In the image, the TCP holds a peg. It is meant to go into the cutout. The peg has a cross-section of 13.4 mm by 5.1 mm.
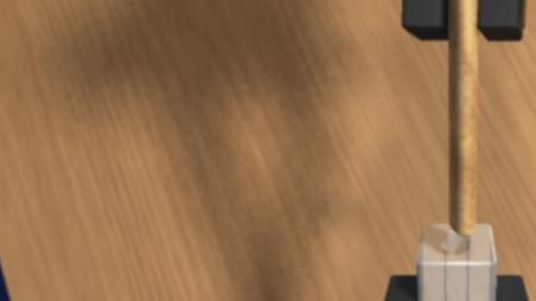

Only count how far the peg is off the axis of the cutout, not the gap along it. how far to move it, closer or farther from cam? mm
farther, 8 mm
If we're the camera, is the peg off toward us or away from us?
toward us
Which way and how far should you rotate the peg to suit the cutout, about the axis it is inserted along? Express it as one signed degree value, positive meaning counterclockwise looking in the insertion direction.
-5°
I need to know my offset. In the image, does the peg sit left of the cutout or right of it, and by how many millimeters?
Right of it, 1 mm
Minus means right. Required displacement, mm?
1 mm
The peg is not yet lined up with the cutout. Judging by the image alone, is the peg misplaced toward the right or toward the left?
Toward the right
